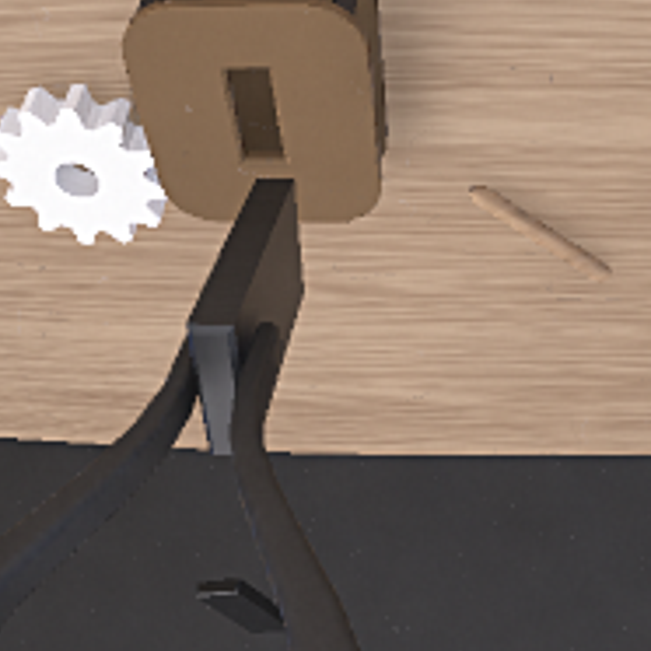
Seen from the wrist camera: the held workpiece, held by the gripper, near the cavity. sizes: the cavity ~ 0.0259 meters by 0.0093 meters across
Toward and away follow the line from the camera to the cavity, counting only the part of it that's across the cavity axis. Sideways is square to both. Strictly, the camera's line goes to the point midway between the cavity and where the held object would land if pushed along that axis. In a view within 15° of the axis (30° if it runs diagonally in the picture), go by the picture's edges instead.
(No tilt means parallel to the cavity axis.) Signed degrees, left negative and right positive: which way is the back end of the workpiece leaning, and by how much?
-6°

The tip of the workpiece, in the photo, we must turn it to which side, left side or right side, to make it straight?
left

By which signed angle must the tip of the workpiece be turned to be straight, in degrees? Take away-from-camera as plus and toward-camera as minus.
-20°

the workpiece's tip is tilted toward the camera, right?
no

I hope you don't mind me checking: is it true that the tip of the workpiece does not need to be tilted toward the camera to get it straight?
No

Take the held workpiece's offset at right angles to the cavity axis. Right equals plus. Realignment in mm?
-10.2 mm
